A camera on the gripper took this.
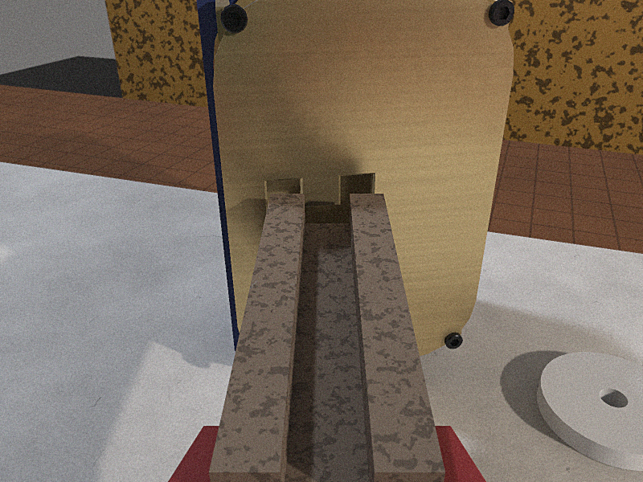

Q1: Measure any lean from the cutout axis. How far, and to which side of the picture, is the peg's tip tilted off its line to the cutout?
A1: 10° to the right

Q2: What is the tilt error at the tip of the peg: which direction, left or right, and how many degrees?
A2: Right, 10°

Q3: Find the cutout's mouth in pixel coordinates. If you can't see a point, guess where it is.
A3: [321, 226]

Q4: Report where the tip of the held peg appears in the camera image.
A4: [327, 242]

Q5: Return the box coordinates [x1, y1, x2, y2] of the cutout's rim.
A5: [267, 175, 373, 273]

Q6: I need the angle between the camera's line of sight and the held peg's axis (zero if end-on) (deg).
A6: 30

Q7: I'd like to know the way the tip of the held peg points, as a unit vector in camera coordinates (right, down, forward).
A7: [0.00, -0.49, 0.87]

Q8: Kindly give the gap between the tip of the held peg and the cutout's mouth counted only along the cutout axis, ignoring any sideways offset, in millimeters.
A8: 8.2

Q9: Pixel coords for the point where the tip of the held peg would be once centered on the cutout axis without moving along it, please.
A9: [327, 242]

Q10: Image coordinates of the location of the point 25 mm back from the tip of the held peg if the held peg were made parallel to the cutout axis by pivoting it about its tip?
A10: [349, 303]

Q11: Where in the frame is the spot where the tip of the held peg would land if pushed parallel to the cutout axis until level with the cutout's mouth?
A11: [321, 226]
